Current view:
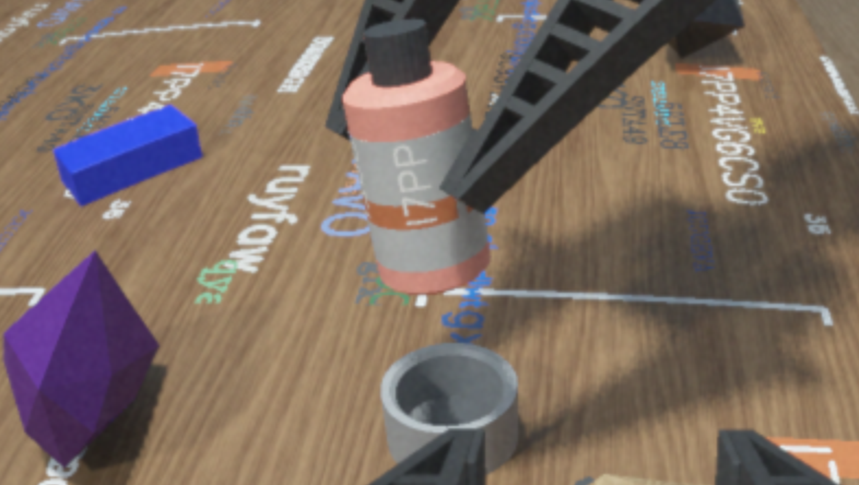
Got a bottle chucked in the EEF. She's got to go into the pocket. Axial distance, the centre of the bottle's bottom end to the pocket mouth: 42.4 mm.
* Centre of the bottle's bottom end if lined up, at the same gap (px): (440, 258)
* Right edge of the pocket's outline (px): (503, 381)
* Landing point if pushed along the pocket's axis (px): (445, 398)
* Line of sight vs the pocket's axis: 49 deg
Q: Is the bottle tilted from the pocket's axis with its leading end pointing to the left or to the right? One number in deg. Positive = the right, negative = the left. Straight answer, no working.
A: +6
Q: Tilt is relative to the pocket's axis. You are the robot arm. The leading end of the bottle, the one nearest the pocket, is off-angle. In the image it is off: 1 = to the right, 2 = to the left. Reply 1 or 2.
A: 1
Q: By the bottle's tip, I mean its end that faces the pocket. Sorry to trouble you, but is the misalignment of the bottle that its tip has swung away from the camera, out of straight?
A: No
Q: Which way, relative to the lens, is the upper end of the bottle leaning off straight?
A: Away from the lens
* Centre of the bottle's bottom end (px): (436, 270)
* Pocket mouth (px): (449, 385)
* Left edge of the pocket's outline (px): (394, 389)
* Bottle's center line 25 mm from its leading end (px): (419, 179)
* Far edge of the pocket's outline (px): (446, 351)
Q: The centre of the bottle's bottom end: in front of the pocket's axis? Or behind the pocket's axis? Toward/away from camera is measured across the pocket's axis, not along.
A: In front
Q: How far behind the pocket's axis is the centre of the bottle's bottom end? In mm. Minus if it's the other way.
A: -5
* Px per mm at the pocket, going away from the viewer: 2.3
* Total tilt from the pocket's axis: 8 deg
